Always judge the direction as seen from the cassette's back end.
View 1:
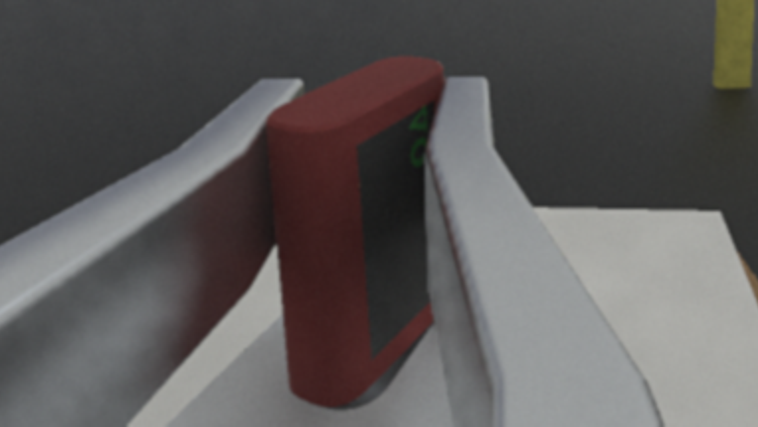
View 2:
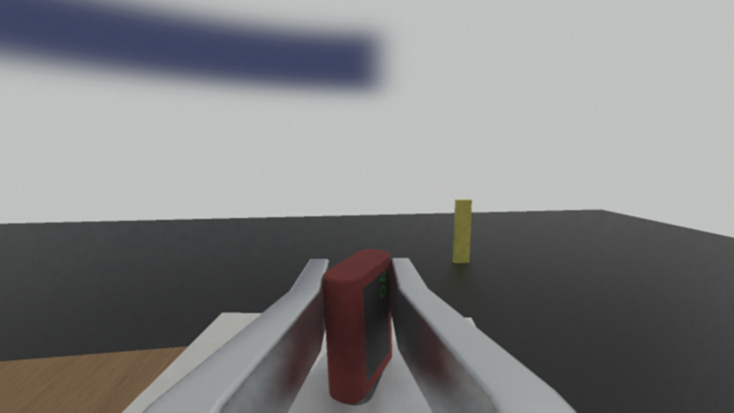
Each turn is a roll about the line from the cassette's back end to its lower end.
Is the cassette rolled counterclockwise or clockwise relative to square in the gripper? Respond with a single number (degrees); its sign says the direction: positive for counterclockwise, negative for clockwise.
-30
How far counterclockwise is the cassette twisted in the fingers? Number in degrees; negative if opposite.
-30
